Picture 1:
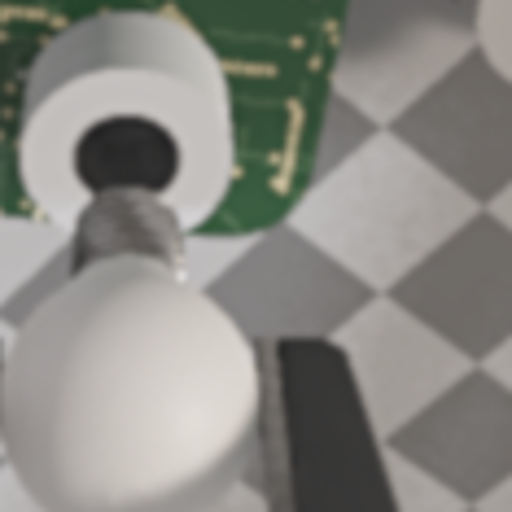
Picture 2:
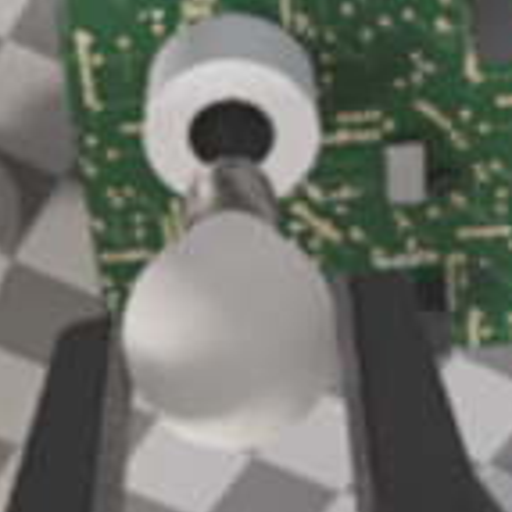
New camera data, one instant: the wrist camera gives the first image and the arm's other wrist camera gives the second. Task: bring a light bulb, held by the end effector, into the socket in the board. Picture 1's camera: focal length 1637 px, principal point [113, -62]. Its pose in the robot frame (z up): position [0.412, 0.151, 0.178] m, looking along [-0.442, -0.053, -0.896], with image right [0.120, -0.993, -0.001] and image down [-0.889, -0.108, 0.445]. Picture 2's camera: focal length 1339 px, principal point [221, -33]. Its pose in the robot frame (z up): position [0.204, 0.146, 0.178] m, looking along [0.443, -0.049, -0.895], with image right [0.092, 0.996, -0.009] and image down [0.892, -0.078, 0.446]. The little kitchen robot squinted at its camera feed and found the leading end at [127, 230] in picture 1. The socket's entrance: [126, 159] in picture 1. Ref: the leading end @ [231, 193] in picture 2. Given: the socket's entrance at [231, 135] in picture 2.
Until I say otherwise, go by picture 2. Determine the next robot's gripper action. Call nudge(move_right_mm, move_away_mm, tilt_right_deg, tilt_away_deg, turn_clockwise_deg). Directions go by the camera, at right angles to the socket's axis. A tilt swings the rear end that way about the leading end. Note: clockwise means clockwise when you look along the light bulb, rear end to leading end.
nudge(0.0, -0.1, 0, 0, 0)
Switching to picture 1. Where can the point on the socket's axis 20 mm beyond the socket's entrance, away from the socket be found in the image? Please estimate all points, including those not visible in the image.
[127, 269]
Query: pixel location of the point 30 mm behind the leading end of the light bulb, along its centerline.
[128, 431]
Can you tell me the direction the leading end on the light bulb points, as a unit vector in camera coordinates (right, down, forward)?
[0.01, -0.44, 0.90]
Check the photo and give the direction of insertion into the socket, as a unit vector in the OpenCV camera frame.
[0.00, -0.44, 0.90]
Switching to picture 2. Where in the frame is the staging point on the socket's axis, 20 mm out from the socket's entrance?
[231, 224]
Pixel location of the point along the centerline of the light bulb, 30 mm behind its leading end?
[231, 356]
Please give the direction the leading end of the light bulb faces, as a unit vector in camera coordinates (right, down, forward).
[0.01, -0.44, 0.90]
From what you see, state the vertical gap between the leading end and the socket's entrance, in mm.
13.4 mm
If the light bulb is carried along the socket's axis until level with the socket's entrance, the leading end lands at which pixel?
[231, 136]
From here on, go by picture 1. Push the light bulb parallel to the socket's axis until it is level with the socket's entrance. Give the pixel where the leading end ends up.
[126, 159]
